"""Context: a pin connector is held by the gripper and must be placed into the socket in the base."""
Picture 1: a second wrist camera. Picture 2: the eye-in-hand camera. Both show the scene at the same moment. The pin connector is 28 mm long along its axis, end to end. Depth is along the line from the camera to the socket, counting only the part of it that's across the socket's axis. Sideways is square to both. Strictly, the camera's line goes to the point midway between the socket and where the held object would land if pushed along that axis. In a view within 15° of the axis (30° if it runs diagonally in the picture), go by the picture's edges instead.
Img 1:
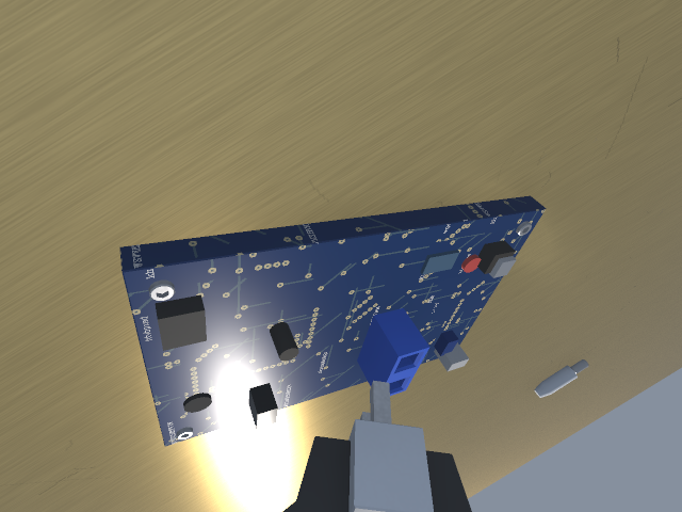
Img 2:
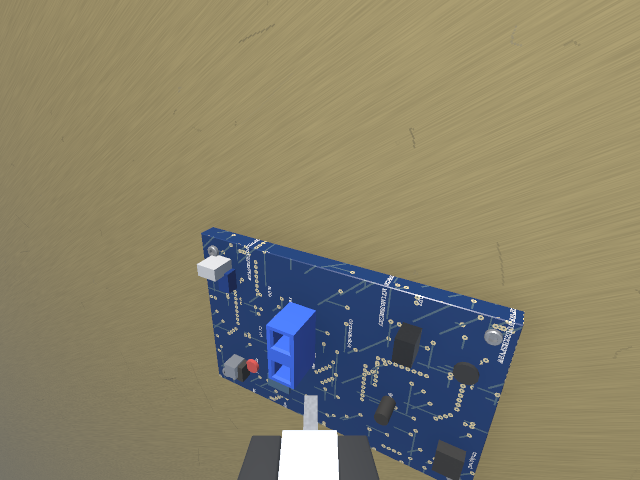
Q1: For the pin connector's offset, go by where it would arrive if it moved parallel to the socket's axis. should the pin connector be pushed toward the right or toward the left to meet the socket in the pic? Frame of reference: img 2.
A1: toward the left
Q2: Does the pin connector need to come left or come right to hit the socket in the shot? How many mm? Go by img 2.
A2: Left, 16.8 mm
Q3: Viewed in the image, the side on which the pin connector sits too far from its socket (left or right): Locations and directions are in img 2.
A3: Right
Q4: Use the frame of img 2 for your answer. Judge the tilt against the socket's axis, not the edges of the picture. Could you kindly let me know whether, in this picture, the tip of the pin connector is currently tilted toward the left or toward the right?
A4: The tip is tilted toward the left.
